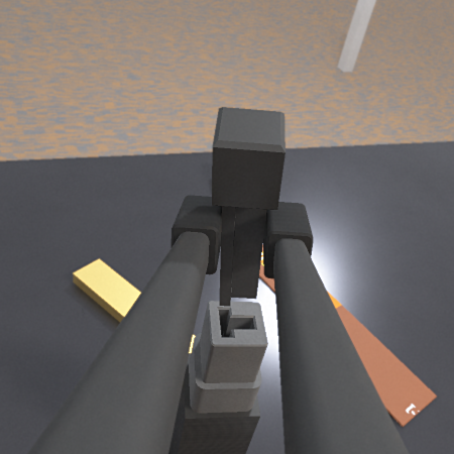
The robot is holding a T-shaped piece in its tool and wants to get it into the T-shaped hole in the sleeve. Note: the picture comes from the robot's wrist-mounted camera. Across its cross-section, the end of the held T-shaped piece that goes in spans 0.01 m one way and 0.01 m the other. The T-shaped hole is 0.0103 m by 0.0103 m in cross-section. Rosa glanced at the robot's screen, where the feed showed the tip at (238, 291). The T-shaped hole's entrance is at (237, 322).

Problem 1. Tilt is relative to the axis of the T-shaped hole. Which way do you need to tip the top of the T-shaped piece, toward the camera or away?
away
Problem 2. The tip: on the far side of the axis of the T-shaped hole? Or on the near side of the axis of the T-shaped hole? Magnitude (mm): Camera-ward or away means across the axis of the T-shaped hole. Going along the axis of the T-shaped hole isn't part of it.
near side, 1.4 mm
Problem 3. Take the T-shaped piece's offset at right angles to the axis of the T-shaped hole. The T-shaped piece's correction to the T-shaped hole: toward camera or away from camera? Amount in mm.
Away from camera, 1.4 mm.
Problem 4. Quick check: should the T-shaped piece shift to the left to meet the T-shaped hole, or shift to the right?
It should shift to the right.
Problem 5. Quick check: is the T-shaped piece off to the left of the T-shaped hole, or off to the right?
It's off to the left.
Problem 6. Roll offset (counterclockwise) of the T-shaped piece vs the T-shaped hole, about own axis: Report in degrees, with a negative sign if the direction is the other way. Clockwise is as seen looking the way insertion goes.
-9
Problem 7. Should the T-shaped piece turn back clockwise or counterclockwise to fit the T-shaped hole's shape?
counterclockwise
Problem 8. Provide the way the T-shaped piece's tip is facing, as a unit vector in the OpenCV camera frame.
[-0.09, 0.72, 0.69]
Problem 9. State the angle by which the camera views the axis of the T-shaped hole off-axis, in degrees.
41 degrees
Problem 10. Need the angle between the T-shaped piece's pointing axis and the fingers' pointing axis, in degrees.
68 degrees
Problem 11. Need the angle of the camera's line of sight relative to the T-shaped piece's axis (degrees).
37 degrees
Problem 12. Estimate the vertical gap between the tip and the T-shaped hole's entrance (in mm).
13.9 mm
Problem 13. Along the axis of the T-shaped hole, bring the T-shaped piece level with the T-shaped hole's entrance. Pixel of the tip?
(230, 323)
